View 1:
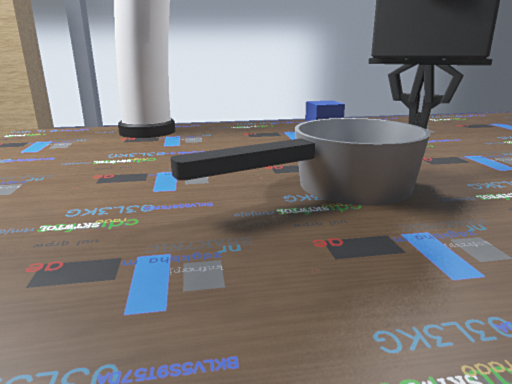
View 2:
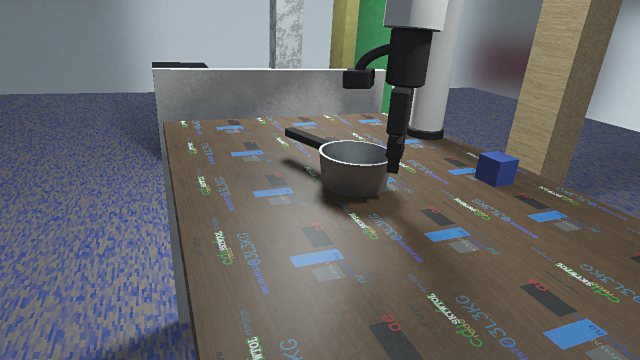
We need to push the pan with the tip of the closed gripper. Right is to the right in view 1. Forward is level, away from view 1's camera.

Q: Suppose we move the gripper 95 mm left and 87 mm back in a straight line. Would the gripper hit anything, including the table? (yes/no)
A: yes
